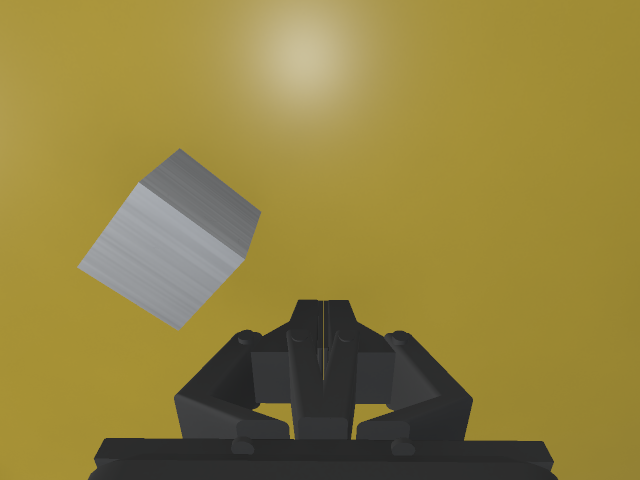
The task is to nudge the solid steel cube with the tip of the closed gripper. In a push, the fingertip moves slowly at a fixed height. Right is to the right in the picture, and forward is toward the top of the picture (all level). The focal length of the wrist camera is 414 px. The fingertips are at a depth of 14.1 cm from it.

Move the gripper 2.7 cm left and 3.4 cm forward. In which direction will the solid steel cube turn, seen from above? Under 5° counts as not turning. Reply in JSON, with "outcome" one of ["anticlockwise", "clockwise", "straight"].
{"outcome": "anticlockwise"}
